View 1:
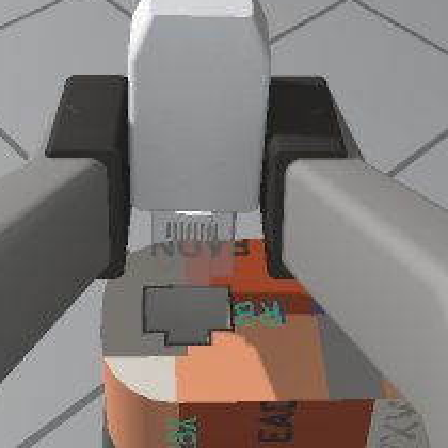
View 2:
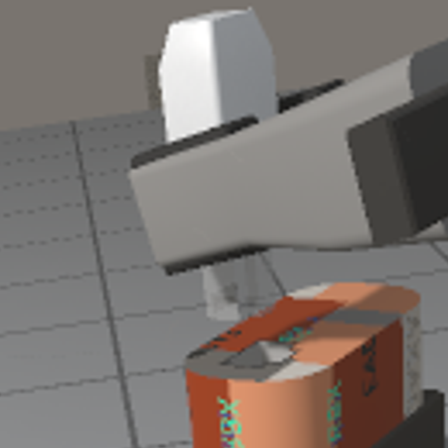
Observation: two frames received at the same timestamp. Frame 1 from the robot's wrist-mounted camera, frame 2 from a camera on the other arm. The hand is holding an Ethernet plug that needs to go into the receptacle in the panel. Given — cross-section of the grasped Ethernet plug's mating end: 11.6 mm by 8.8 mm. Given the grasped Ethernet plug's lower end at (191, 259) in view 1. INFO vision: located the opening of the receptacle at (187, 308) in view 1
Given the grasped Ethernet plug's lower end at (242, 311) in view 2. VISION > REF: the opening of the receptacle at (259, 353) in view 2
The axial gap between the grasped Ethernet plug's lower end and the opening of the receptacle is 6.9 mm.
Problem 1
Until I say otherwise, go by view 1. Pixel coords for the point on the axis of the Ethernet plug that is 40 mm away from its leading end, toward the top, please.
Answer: (199, 34)
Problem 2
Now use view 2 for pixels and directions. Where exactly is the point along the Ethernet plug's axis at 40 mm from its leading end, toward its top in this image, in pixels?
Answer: (215, 55)
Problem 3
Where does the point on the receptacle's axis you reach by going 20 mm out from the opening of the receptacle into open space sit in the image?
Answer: (250, 235)
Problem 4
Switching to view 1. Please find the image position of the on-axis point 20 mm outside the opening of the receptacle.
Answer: (188, 214)
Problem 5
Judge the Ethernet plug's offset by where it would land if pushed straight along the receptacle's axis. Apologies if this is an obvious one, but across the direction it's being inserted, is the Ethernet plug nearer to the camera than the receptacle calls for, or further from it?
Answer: further
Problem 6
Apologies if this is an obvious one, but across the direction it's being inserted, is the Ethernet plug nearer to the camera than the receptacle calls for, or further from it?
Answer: further
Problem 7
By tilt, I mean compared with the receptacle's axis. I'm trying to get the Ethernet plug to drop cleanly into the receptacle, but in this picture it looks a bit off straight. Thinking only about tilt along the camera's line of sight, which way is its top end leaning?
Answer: Away from the camera
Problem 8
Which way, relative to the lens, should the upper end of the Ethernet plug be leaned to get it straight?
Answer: Toward the lens
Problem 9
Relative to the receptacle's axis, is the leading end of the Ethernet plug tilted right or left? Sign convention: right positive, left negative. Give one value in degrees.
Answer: -1
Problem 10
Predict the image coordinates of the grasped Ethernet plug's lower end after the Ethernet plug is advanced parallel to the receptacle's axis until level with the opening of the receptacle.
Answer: (191, 289)
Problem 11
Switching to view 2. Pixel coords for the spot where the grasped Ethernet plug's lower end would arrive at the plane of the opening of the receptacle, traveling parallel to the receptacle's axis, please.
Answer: (245, 351)
